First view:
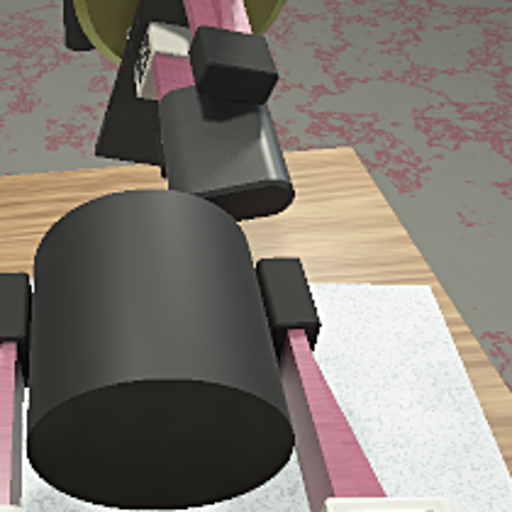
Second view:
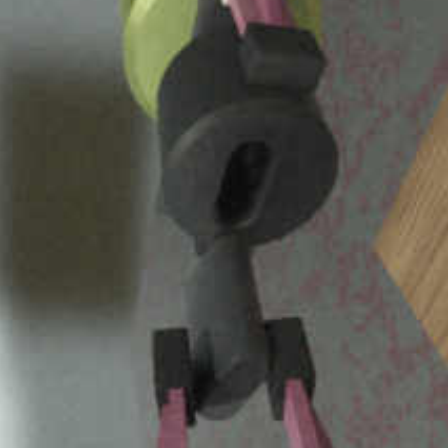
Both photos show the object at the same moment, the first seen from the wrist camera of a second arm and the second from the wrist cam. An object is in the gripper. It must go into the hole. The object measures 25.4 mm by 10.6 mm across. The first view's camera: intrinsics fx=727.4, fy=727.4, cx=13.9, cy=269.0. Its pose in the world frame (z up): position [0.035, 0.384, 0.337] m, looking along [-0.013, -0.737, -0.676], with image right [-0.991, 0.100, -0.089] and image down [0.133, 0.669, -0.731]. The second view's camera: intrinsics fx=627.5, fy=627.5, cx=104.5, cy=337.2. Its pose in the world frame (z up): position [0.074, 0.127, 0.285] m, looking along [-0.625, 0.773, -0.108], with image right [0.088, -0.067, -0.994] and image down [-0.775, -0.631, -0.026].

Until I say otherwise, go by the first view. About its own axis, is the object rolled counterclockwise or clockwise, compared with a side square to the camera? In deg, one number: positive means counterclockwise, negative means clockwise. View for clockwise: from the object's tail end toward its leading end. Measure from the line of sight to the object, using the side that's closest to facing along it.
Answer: 3
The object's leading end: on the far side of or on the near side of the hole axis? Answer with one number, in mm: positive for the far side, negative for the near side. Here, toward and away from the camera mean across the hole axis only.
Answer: 0.0
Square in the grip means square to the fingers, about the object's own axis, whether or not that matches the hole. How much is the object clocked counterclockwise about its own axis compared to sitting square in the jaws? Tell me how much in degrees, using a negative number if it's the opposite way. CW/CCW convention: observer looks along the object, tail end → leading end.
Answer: -27
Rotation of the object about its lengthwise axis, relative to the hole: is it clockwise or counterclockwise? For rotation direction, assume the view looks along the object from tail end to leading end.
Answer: clockwise
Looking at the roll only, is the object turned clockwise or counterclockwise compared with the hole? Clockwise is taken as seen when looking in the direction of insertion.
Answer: clockwise
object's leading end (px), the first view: [233, 207]
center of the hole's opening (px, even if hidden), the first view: [142, 257]
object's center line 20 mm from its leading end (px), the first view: [220, 149]
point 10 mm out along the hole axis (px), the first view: [138, 224]
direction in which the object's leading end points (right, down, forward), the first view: [-0.06, 0.73, -0.68]
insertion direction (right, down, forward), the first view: [-0.05, 0.73, -0.68]
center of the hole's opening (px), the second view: [243, 187]
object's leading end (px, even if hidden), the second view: [215, 269]
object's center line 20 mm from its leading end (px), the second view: [222, 324]
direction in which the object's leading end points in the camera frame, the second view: [0.02, -0.74, 0.67]
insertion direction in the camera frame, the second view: [0.02, -0.74, 0.67]
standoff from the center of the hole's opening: 10.0 mm
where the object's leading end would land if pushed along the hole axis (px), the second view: [211, 245]
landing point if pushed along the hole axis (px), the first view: [240, 241]
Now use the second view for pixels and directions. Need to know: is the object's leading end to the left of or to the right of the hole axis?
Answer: left
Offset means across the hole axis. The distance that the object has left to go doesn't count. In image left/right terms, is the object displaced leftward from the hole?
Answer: Yes
